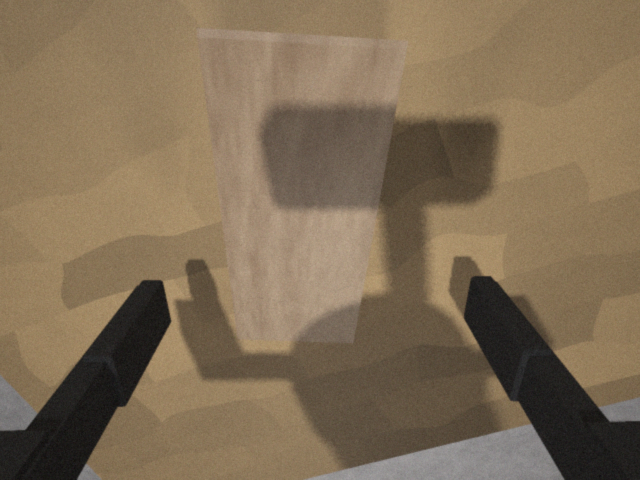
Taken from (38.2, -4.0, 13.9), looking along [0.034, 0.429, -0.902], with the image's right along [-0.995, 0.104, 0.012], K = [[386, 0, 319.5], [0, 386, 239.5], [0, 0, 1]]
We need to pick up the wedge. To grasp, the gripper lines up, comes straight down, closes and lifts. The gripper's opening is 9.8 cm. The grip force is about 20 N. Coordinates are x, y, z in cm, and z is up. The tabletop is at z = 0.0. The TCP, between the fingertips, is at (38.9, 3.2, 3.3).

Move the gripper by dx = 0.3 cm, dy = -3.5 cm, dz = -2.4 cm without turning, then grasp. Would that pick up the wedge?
Yes
